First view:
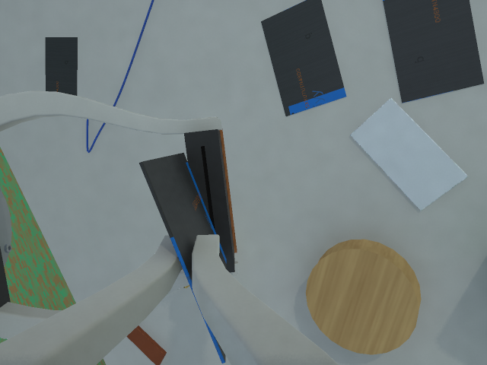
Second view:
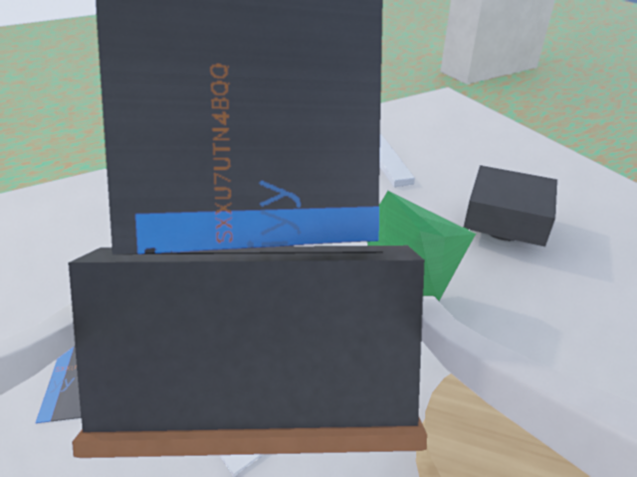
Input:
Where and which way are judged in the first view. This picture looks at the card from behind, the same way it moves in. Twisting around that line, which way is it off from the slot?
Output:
Counterclockwise.
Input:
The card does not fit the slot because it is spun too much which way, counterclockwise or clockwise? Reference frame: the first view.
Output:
counterclockwise
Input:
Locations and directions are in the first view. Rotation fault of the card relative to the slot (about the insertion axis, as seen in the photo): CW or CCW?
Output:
CCW
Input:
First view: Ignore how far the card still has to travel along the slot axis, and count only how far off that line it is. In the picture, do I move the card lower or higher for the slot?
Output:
Move it higher in the picture.
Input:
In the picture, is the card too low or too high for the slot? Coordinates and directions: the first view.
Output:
It's too low in the picture.
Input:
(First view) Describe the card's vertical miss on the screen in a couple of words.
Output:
Too far down
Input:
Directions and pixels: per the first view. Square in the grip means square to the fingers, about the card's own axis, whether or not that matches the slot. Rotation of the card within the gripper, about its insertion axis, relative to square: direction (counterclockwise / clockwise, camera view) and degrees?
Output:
counterclockwise, 21°
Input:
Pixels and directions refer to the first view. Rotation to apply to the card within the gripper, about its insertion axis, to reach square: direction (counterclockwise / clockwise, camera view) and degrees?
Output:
clockwise, 21°
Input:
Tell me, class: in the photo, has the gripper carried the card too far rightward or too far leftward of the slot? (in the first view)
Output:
It has carried it too far leftward.
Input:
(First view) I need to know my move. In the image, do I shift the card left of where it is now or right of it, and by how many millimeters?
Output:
Right of it, 2 mm
